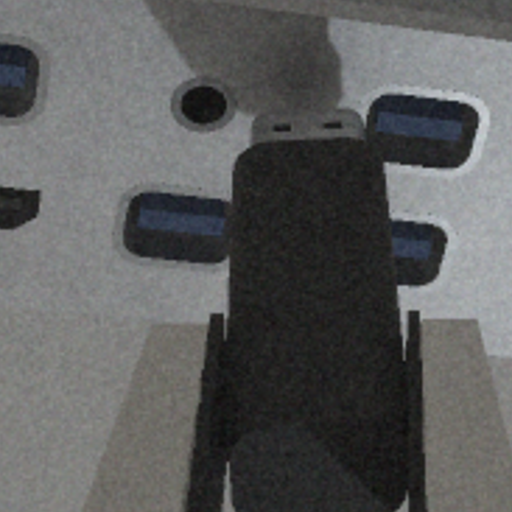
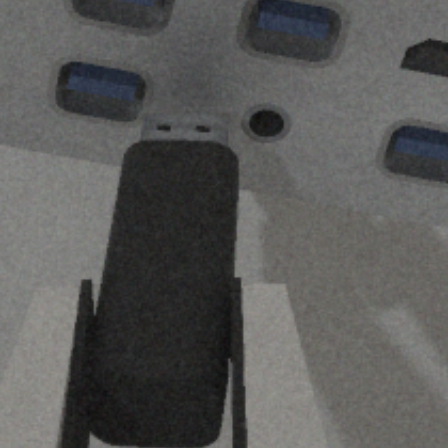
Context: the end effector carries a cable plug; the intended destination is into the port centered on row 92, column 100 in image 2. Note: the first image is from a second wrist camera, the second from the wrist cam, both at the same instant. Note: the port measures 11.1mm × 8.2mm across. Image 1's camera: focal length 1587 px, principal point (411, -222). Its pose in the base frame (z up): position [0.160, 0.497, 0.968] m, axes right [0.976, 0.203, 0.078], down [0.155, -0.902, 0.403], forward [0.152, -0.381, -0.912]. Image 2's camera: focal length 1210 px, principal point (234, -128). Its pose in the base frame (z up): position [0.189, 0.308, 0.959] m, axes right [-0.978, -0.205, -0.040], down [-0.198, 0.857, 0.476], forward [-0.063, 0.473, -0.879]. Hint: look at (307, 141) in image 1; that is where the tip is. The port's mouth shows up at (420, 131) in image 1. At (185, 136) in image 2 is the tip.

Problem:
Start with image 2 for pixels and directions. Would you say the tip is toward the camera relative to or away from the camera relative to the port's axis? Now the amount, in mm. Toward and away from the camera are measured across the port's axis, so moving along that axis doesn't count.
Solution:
away, 1 mm
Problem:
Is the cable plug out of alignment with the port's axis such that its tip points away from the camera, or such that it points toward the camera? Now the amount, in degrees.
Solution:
0°
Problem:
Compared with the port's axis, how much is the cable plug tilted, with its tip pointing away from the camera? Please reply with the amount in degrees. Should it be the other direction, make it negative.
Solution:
0
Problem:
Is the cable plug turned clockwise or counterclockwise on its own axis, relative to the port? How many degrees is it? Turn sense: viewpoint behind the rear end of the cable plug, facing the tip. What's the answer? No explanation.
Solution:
counterclockwise, 12°
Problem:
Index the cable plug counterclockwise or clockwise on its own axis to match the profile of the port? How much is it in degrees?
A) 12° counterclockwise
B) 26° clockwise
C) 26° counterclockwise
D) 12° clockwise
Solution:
D
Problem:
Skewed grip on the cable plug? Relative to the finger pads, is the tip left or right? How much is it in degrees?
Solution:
right, 3°
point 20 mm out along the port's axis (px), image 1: (439, 271)
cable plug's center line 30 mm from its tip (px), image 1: (315, 378)
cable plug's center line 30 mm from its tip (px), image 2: (163, 333)
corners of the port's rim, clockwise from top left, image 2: (61, 58), (149, 74), (138, 124), (52, 108)
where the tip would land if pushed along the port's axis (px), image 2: (188, 112)
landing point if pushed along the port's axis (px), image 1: (306, 112)
